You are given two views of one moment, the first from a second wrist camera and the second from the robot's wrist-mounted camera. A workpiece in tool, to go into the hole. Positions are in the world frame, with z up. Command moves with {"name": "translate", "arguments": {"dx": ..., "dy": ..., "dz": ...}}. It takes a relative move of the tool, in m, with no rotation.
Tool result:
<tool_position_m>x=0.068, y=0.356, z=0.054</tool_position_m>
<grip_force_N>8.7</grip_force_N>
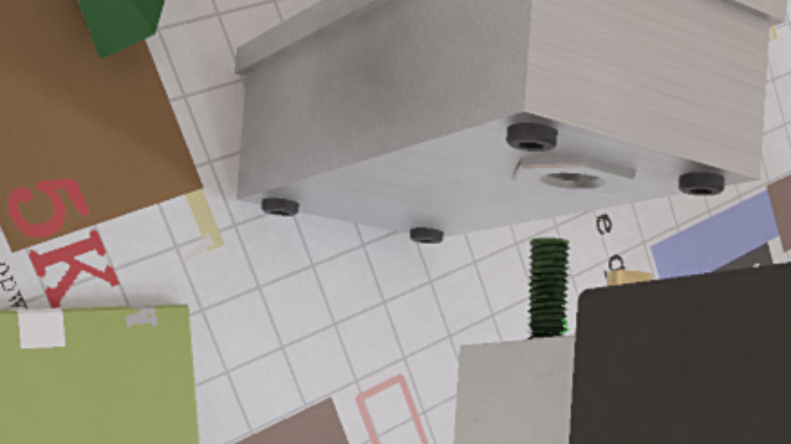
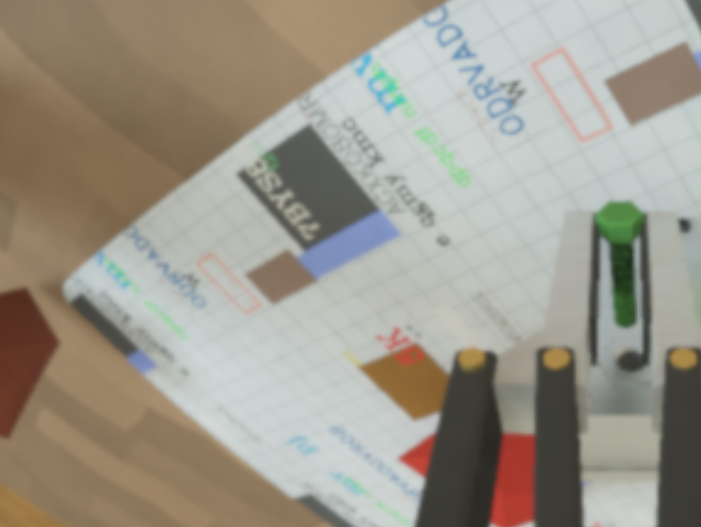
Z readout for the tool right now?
0.054
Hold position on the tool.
{"name": "translate", "arguments": {"dx": 0.000, "dy": 0.000, "dz": 0.000}}
